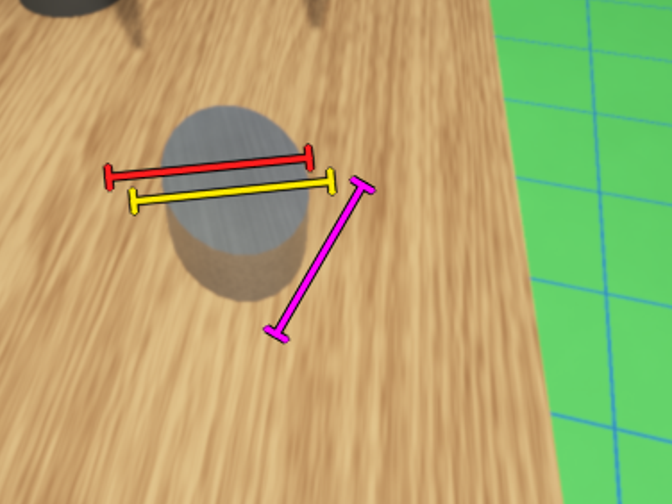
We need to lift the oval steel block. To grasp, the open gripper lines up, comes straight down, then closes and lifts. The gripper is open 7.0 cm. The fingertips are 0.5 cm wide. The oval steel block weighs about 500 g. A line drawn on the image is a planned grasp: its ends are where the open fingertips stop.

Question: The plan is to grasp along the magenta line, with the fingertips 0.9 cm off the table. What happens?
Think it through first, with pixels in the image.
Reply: Open fingertips: (276, 334) and (362, 185)
Way in: clear.
Between the pads: nothing. They close 0.4 cm to the side of it.
Answer: The fingers miss it, and close on air.
